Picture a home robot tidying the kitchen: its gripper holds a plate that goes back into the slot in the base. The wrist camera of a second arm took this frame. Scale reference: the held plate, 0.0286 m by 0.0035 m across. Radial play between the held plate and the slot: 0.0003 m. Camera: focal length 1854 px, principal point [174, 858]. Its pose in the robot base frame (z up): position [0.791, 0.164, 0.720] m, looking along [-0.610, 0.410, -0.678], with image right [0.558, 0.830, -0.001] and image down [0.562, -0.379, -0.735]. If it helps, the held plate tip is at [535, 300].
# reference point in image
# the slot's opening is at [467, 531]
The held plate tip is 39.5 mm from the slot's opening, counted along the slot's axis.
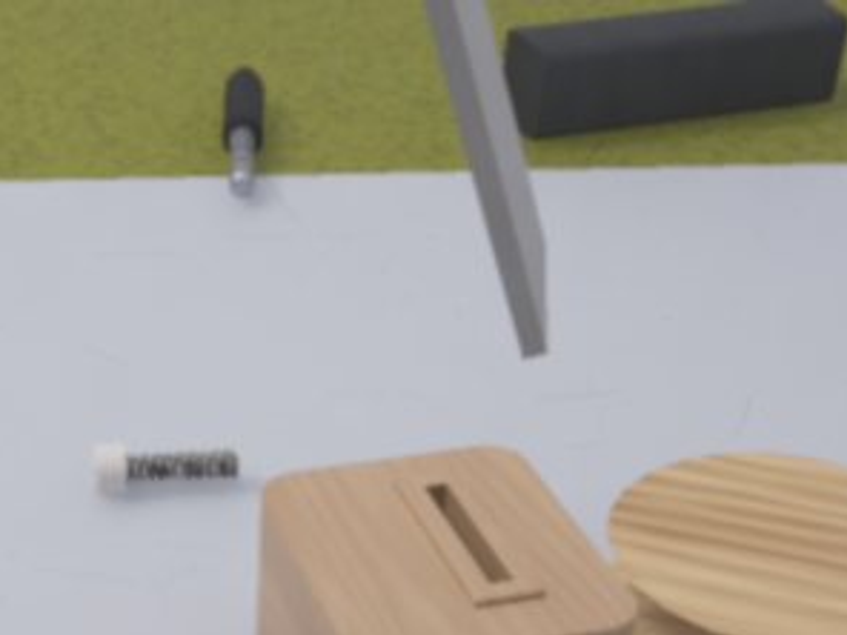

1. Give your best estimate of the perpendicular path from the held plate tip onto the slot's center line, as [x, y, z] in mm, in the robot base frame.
[-3.7, -4.1, 0.0]
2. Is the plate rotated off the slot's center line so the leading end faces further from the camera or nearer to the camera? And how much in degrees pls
Further, 8 degrees
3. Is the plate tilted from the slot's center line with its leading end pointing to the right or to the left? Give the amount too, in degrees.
Right, 20 degrees
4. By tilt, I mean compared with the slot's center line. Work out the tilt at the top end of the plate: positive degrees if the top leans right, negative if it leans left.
-20°
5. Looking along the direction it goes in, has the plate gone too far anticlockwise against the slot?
No
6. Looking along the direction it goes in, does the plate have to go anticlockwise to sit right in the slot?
Yes
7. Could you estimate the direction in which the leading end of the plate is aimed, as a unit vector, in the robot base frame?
[0.14, 0.33, -0.93]
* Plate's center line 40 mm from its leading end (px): [465, 39]
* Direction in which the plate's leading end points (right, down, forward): [0.36, 0.64, 0.68]
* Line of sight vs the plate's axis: 58 degrees
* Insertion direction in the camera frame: [0.00, 0.74, 0.68]
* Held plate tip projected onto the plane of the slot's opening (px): [502, 534]
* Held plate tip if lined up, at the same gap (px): [496, 298]
